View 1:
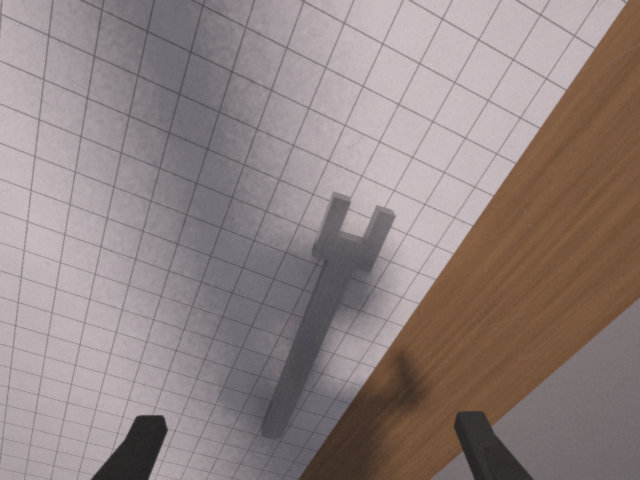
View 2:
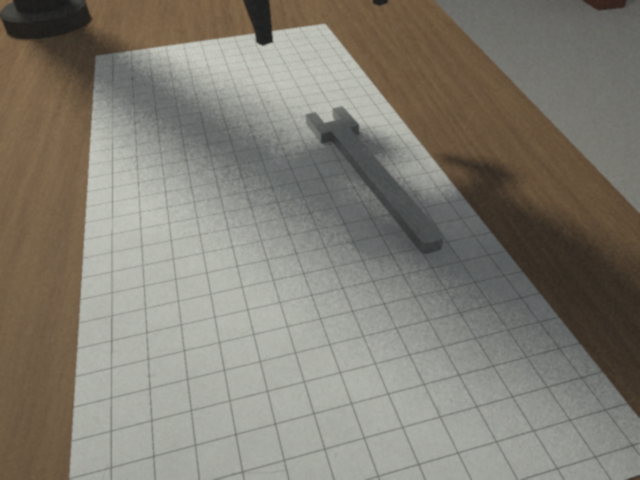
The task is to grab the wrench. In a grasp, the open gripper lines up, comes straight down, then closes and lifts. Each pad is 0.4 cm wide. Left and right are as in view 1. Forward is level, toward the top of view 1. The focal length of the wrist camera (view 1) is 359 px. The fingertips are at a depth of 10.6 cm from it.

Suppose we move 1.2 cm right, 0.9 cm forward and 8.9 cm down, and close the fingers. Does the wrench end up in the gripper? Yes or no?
Yes

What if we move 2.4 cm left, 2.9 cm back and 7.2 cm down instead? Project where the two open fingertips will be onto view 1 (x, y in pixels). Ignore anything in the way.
(181, 335) and (348, 334)

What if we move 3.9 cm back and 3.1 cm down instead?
(211, 419) and (412, 416)

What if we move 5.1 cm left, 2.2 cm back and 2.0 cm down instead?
(58, 419) and (290, 416)

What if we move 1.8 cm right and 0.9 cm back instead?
(231, 441) and (506, 437)

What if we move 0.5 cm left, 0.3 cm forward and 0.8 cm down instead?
(159, 393) and (432, 390)

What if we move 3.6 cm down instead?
(201, 338) and (421, 337)

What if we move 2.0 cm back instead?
(178, 465) and (444, 461)

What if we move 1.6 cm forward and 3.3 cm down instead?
(192, 310) and (428, 308)
